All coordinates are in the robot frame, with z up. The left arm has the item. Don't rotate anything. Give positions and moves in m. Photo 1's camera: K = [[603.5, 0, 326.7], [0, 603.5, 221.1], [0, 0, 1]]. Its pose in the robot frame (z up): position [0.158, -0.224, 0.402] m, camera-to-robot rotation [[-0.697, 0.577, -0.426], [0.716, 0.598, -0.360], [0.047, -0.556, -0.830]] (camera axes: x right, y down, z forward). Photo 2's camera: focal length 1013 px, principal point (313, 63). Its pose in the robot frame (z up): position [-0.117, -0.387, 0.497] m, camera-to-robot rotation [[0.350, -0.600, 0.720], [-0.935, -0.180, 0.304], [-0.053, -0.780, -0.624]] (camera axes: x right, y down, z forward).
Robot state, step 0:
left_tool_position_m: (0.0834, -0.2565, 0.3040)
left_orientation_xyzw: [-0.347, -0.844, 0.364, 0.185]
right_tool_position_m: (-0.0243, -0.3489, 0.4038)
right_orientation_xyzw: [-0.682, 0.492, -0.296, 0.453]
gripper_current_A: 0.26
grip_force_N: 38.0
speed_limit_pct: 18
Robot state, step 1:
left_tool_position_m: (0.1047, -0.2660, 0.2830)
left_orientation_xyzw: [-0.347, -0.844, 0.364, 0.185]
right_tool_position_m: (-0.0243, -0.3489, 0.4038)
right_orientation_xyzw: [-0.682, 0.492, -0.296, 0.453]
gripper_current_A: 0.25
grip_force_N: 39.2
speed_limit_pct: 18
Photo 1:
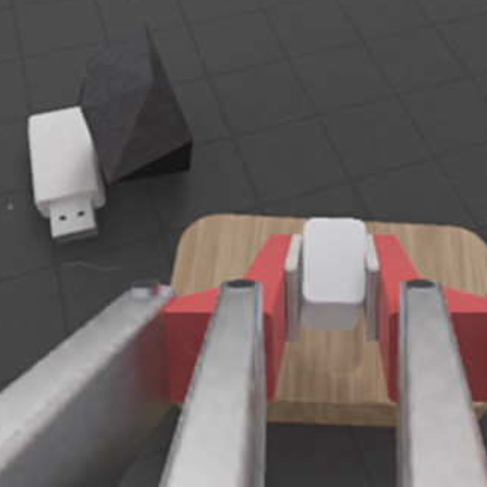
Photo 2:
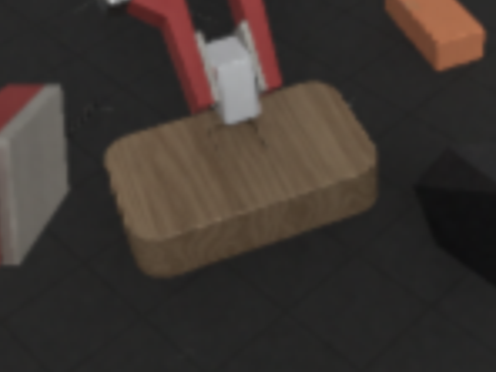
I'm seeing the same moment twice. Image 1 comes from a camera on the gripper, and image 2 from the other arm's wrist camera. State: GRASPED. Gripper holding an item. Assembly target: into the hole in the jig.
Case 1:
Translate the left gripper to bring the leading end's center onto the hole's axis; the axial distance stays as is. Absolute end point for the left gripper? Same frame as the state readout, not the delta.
(0.1068, -0.2640, 0.2830)

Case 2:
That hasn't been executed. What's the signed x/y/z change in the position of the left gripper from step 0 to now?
(0.0213, -0.0095, -0.0210)

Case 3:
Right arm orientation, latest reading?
[-0.682, 0.492, -0.296, 0.453]
